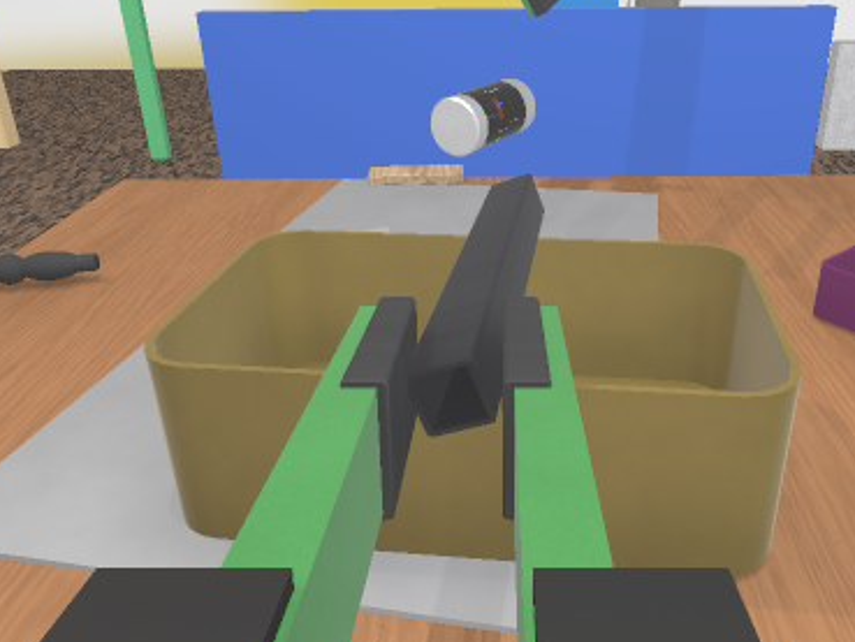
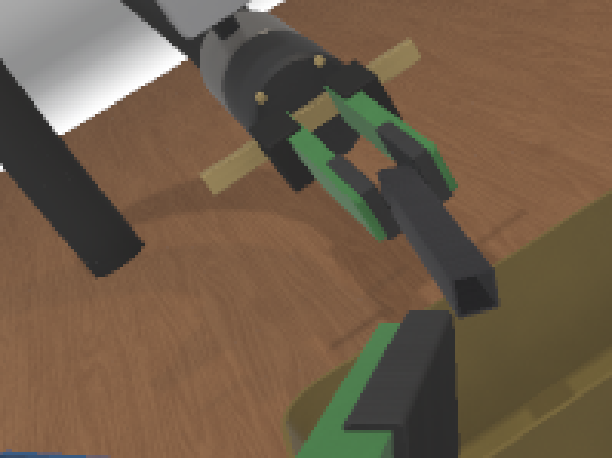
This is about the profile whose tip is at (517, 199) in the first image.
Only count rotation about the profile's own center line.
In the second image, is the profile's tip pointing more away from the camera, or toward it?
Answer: Toward
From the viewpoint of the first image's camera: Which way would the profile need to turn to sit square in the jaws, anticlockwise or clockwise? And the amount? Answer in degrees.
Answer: Clockwise, 20°
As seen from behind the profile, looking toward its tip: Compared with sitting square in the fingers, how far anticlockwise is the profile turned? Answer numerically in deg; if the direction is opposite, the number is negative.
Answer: 20
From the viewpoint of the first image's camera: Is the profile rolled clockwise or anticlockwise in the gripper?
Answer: Anticlockwise
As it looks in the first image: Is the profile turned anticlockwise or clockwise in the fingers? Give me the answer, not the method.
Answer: Anticlockwise
